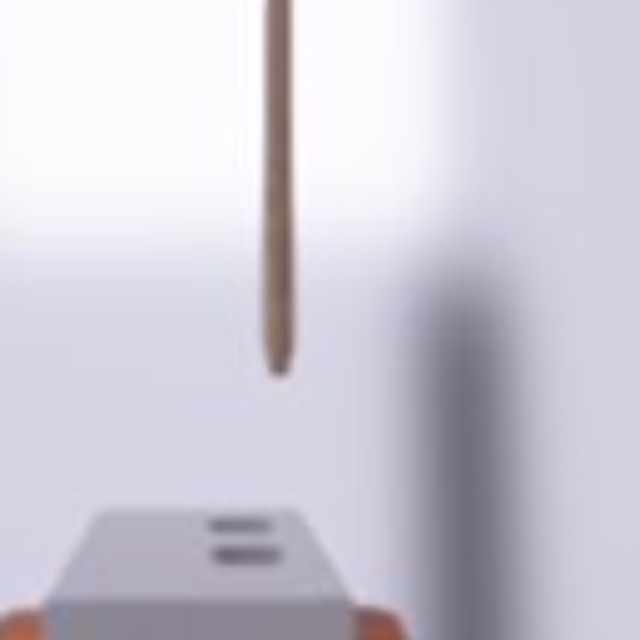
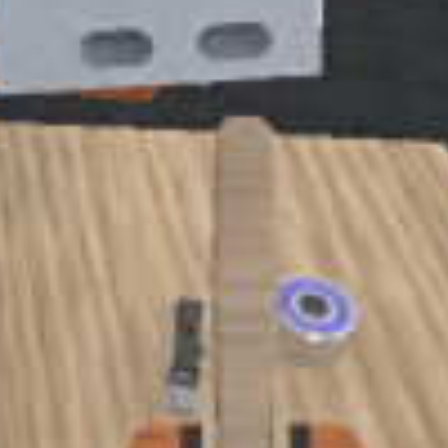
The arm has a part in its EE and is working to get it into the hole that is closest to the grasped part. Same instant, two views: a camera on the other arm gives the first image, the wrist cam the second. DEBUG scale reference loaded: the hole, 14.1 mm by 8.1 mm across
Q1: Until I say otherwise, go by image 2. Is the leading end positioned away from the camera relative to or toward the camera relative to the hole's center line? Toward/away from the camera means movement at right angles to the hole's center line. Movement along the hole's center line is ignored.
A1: away
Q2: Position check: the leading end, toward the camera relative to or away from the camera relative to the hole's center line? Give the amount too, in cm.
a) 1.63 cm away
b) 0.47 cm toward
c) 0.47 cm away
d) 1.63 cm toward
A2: c
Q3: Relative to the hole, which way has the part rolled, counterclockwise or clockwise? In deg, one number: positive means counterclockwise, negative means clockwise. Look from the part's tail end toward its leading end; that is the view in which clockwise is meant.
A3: 0.0
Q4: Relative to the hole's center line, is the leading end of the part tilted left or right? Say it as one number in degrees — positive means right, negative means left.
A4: 6.5
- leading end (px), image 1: (277,373)
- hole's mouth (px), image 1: (241,525)
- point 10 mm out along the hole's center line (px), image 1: (240,444)
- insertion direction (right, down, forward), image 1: [0.00, 0.99, -0.13]
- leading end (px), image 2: (244,121)
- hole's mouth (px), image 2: (235,42)
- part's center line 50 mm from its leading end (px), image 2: (244,331)
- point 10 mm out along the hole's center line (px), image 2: (241,70)
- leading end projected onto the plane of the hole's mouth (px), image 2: (233,64)
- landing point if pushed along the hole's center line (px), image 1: (279,526)
